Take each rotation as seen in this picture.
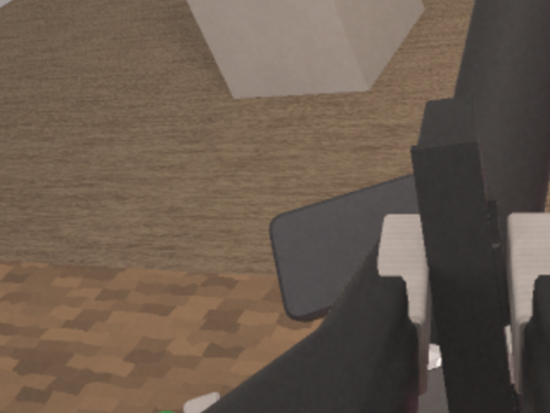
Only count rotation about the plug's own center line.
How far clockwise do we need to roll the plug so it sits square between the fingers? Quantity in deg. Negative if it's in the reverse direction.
7
